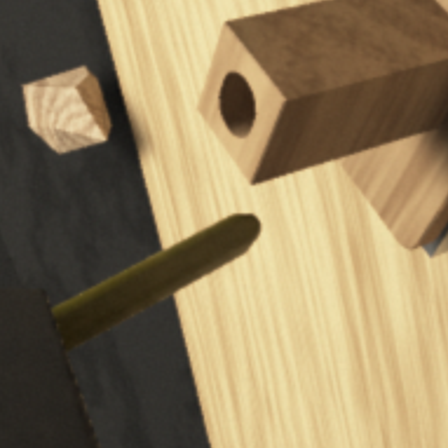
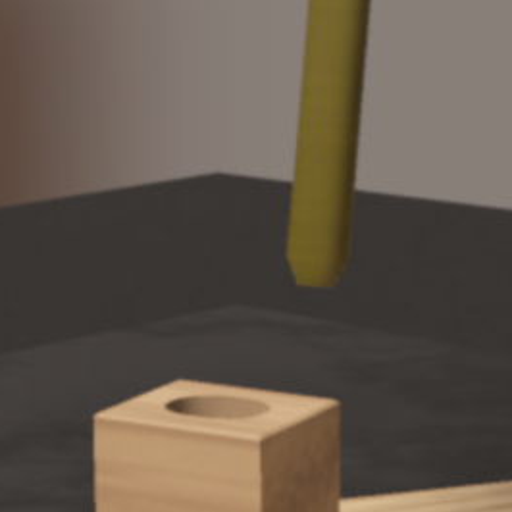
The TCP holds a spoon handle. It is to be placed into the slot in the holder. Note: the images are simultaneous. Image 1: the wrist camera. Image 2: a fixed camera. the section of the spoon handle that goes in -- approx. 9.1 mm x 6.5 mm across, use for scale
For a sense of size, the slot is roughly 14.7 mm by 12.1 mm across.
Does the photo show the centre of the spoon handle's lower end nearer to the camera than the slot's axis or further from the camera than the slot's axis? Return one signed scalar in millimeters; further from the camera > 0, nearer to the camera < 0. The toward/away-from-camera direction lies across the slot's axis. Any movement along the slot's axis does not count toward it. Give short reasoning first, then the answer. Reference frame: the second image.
The second image: leading end at [315, 285], slot at [217, 406]
The first image: leading end at [253, 225], slot at [237, 105]
Let g be the gap along the axis, d the offset away from the second image's camera, and s the offset to the right in the second image
s ≈ 13.8 mm
In the second image it looks 17.6 mm out along the axis: 0.97 g + 0.25 d - 0.01 s = 17.6
In the first image it looks 2.8 mm out along the axis: 0.85 g - 0.47 d + 0.22 s = 2.8
Solving: g = 12.4 mm, d = 22.9 mm
Answer: 22.9
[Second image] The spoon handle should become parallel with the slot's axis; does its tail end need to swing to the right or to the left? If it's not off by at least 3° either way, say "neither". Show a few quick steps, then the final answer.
Leading end at [315, 285]
30 mm back along its center line: [332, 79]
If it were straight, that would be at [314, 79]
The difference has a component of 19.3 px to the right
At about 7.09 px/mm, that's 19.3 / 7.09 = 2.7 mm
Its tail end leans asin(2.7 / 30) = 5° that way, so its leading end points to the left
Answer: left
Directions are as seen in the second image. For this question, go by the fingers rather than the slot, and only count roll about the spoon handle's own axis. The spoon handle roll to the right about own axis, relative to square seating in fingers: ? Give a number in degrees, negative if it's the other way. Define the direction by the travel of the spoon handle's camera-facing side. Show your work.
Across its leading end, its midline runs from [298, 283] to [332, 287]
Square in the fingers, that would run from [296, 283] to [334, 287]
So it's rolled about 20° to the left
Answer: -20
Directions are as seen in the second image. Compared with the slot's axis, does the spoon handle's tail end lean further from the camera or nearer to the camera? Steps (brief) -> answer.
If it were straight, the spoon handle would be seen about 79° from end-on
It's seen about 86° from end-on
Its tail end leans 86 - 79 = 7° further from the camera, so its leading end points nearer to the camera
Answer: further
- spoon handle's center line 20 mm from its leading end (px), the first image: [170, 271]
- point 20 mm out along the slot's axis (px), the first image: [151, 128]
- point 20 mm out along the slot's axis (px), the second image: [215, 263]
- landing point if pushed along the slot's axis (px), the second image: [315, 368]
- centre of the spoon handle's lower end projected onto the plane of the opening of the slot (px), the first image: [306, 208]
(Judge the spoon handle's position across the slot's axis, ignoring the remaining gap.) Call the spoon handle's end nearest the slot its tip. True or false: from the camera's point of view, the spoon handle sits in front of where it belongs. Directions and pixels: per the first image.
True
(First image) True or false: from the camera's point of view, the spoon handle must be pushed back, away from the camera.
True
